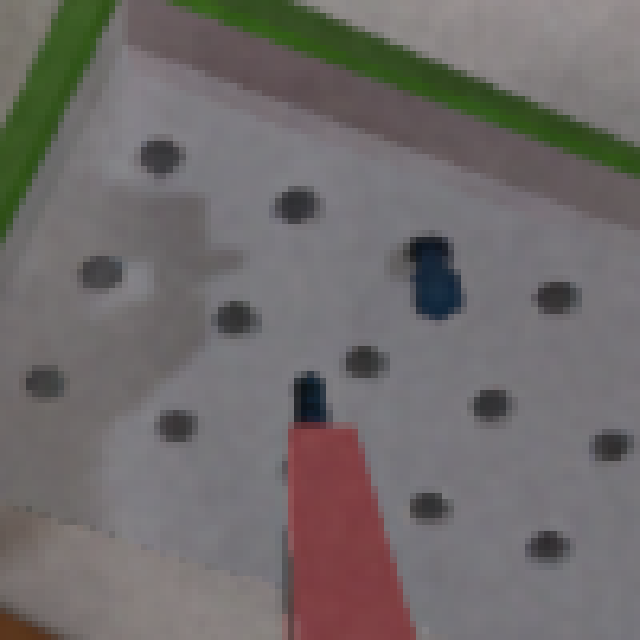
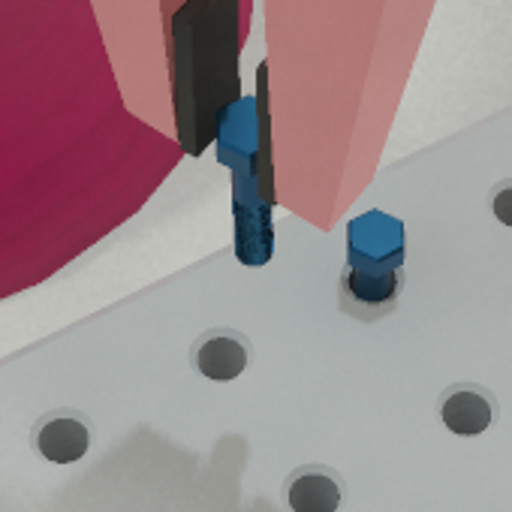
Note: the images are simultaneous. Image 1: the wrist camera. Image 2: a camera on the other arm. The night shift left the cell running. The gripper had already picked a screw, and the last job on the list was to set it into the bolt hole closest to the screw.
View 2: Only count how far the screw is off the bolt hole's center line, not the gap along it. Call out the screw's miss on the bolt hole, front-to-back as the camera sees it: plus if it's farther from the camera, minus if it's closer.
-3 mm
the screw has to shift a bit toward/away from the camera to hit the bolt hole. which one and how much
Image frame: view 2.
away, 3 mm
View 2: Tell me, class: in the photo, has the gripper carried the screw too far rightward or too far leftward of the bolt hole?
It has carried it too far rightward.
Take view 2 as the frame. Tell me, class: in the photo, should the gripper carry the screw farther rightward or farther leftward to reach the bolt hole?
It should carry it farther leftward.
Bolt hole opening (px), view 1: (296, 209)
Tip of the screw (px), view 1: (309, 385)
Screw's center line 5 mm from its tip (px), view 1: (312, 424)
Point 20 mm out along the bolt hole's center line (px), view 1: (314, 343)
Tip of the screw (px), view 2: (254, 251)
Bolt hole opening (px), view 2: (221, 355)
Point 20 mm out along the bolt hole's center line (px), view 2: (217, 228)
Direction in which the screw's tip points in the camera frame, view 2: [-0.08, 0.46, 0.89]
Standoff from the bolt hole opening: 21 mm
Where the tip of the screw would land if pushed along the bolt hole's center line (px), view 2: (255, 382)
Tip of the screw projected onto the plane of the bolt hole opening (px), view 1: (290, 241)
